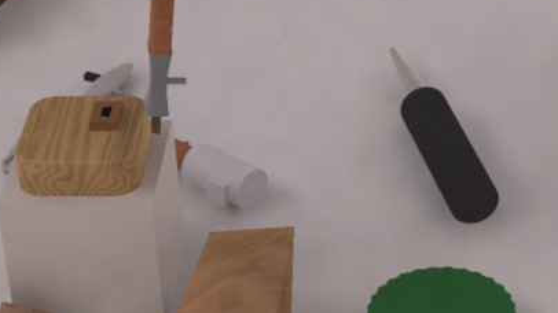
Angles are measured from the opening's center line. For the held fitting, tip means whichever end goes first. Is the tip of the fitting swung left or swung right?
It's swung left.
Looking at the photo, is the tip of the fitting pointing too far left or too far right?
It's pointing too far left.
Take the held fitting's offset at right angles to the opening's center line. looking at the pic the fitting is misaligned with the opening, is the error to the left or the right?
to the right
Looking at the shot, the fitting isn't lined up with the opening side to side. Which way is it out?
Right
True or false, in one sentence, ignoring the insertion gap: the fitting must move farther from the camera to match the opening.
True, it must move farther from the camera.
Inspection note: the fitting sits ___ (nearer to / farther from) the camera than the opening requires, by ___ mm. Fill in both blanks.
Nearer to, 14.8 mm
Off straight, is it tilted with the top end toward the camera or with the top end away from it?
Top toward
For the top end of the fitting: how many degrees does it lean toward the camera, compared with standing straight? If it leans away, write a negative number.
+2°
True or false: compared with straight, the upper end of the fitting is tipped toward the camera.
True
